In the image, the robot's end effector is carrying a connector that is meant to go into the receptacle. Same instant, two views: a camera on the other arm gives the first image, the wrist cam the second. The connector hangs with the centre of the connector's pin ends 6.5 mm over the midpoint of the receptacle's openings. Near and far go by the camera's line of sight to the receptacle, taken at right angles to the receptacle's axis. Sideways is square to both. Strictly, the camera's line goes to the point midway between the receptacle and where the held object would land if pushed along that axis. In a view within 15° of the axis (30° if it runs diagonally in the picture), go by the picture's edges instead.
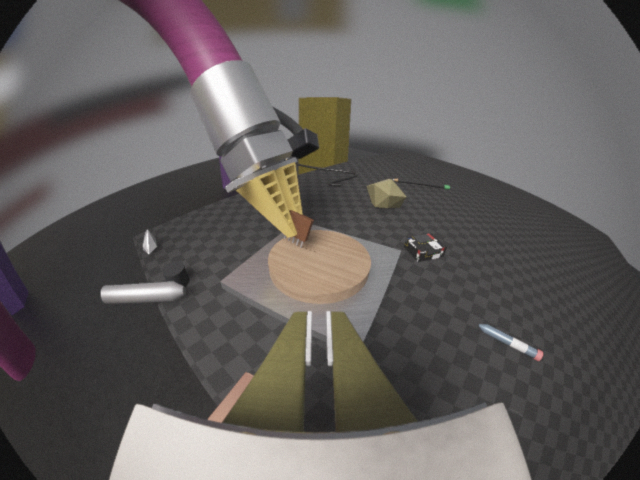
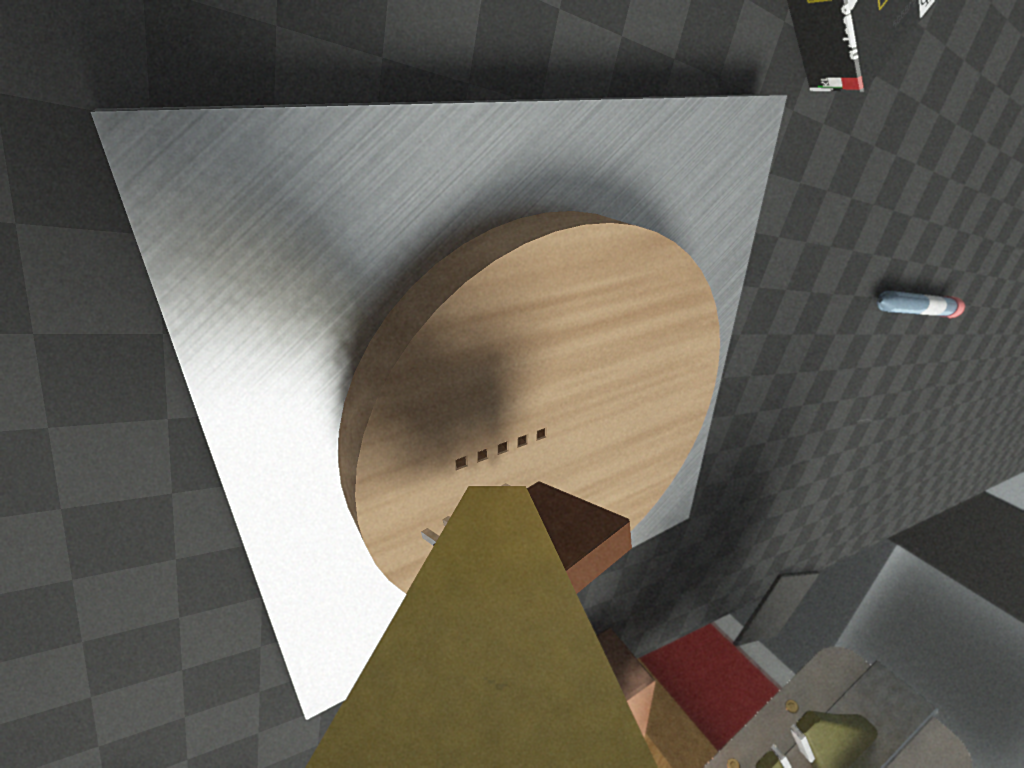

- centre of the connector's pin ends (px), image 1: (292, 242)
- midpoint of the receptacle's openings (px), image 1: (306, 248)
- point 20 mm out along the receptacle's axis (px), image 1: (306, 232)
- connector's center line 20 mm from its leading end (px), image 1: (298, 225)
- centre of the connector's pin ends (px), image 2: (466, 509)
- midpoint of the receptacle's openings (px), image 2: (503, 447)
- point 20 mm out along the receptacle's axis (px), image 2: (555, 502)
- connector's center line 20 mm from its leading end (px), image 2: (533, 546)
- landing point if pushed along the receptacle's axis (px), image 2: (452, 490)
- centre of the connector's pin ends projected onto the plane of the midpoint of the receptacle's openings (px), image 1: (293, 248)
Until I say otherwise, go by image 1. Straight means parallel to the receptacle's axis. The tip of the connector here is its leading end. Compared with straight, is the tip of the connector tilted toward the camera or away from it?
The tip is tilted 6° toward the camera.
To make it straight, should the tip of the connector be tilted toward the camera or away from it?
The tip should be tilted 6° away from the camera.
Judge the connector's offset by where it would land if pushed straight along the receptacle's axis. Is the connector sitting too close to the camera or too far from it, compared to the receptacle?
Too far
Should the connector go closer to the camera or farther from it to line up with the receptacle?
Closer
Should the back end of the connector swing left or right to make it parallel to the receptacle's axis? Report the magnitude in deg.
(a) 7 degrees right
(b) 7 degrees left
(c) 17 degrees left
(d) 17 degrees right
c
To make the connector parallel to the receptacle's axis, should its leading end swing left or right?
right
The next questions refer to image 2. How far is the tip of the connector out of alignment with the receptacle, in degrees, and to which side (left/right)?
17 degrees, left
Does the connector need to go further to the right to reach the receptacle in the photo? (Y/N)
Y
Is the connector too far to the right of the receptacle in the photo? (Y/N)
N
